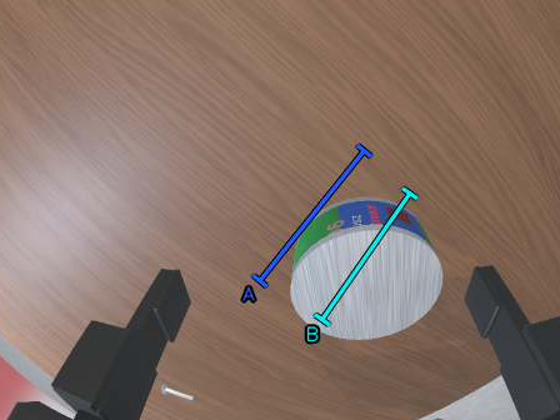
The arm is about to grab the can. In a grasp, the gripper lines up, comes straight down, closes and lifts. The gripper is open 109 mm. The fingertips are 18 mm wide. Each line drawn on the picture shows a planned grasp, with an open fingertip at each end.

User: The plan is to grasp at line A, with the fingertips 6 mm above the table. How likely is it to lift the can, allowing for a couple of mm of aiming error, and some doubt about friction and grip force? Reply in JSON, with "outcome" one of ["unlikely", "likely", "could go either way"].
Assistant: {"outcome": "unlikely"}
